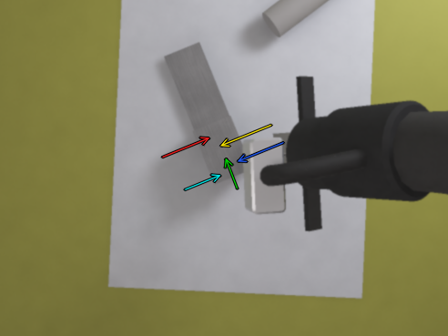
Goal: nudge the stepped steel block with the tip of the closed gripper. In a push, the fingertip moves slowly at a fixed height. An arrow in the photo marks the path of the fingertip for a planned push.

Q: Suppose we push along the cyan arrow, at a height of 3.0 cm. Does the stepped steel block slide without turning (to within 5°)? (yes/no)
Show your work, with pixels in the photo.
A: The push goes from (185, 189) to (219, 175).
In the photo, it goes mostly right.
The center of mass is at (216, 134).
The push's line passes below the center of mass.
Pushing right, below the center of mass, turns it counterclockwise.
Answer: no
